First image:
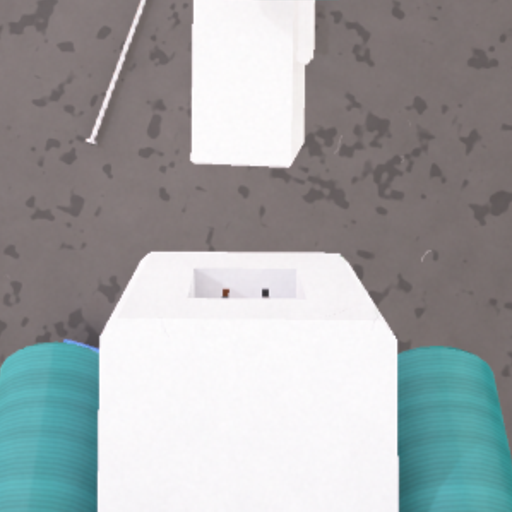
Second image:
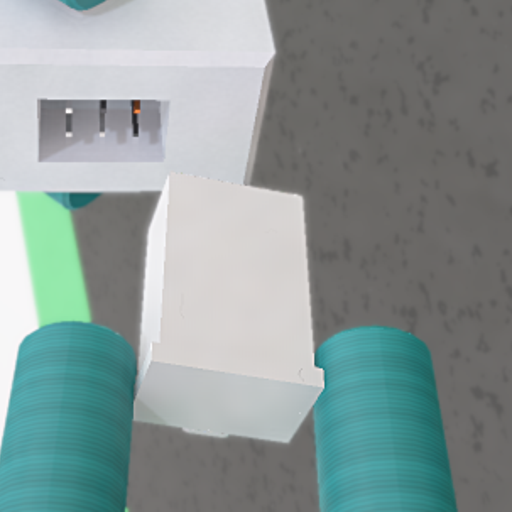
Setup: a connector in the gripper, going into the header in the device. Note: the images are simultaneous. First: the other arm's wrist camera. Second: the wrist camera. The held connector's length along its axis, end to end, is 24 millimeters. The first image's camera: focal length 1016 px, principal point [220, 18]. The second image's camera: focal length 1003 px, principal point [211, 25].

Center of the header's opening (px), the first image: [246, 282]
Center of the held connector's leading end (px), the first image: [250, 153]
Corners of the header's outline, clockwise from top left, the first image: [194, 267], [296, 268], [306, 299], [187, 298]
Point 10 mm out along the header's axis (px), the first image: [246, 183]
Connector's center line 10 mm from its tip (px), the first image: [252, 67]
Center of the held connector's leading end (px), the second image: [224, 211]
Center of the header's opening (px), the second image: [103, 132]
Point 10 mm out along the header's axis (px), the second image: [104, 194]
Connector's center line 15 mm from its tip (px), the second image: [223, 324]
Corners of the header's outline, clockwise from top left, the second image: [37, 99], [170, 100], [163, 162], [38, 162]
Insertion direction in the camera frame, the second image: [-0.09, -0.65, 0.76]
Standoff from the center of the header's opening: 12.1 mm
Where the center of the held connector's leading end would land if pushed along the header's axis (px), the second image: [214, 135]
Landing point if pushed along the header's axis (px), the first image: [250, 259]

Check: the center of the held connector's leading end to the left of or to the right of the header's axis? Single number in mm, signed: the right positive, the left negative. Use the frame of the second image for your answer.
13.8

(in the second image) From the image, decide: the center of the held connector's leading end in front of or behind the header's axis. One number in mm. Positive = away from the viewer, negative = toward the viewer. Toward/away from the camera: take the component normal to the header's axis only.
2.3

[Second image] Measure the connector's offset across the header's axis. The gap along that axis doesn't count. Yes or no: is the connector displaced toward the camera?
No

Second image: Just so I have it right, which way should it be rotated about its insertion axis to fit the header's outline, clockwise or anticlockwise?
Anticlockwise

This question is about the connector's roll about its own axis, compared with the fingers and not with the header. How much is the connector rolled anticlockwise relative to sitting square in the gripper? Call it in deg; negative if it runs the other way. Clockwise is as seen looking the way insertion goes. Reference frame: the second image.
-14.4

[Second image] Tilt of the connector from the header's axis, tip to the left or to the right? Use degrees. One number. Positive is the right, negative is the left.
6.1

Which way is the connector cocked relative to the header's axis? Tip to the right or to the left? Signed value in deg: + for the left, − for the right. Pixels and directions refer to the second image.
-6.1

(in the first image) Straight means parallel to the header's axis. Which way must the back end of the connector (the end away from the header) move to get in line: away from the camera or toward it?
Away from the camera

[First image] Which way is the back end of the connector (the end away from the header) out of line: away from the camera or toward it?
Toward it
